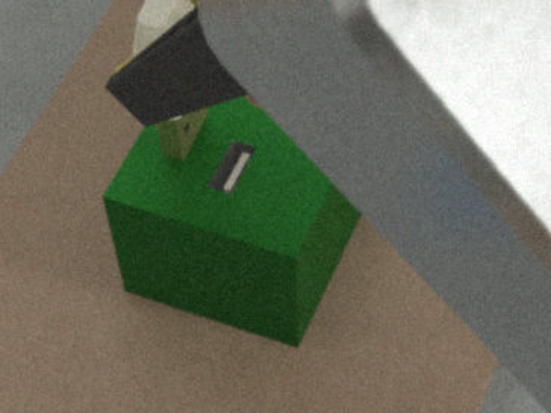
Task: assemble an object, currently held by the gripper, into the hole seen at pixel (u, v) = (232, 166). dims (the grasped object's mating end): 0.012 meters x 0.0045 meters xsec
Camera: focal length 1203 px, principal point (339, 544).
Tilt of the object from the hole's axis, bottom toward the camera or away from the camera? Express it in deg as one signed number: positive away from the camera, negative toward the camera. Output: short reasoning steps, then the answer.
Bottom at (185, 133)
30 mm back along its center line: (161, 15)
If it were straight, that would be at (168, 4)
The difference has a component of 9.9 px toward the camera
At about 4.21 px/mm, that's 9.9 / 4.21 = 2.4 mm
Its upper end leans asin(2.4 / 30) = 5° that way, so its bottom points away from the camera
Final answer: 5
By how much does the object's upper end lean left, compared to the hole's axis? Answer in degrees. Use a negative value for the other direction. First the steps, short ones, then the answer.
Bottom at (185, 133)
30 mm back along its center line: (161, 15)
If it were straight, that would be at (168, 4)
The difference has a component of 7.2 px left
At about 5.9 px/mm, that's 7.2 / 5.9 = 1.2 mm
Its upper end leans asin(1.2 / 30) = 2° that way, so its bottom points right
Final answer: 2
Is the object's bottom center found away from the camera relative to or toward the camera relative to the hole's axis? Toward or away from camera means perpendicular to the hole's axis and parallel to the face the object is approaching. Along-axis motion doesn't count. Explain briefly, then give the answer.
Bottom at (185, 133), hole at (232, 166)
Gap along the axis ≈ 0.7 mm
Pushed straight in, it lands at (185, 136)
Its miss has a component of 34.4 px away from the camera
Scale that way ≈ 3.98 px/mm
Offset = 34.4 / 3.98 = 8.6 mm
Final answer: away
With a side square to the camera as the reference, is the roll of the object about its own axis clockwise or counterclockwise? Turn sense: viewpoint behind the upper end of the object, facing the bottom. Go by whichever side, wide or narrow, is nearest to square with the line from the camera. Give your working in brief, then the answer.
Across its bottom, its midline runs from (174, 130) to (196, 137)
Square to the camera, that would run from (174, 135) to (196, 131)
So it's rolled about 33° clockwise
Final answer: clockwise
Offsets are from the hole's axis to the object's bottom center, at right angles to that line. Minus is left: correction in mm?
8.2 mm
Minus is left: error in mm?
-8.2 mm
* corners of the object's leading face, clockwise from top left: (187, 106), (208, 113), (183, 161), (162, 154)
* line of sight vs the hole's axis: 43 deg
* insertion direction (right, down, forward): [-0.02, 0.42, 0.91]
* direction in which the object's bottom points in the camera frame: [0.01, 0.35, 0.94]
